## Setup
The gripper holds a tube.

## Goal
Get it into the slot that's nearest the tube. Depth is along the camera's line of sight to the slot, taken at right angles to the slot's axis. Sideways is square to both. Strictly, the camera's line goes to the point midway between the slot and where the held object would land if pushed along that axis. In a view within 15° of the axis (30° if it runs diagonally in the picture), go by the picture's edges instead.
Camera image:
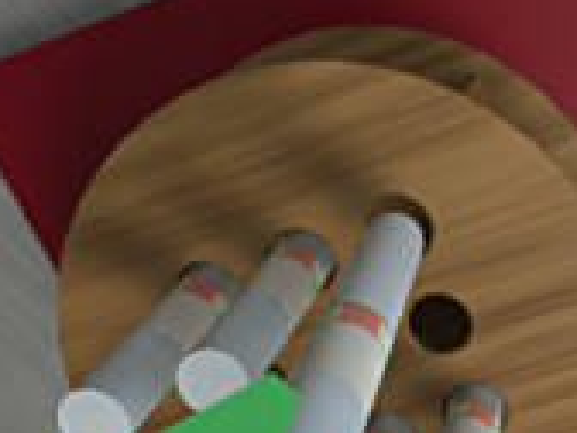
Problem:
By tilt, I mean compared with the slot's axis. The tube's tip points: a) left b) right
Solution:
a
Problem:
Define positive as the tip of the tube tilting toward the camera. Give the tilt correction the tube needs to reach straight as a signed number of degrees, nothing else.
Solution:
3
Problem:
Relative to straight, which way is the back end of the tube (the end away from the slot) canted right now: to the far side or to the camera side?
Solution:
Camera side
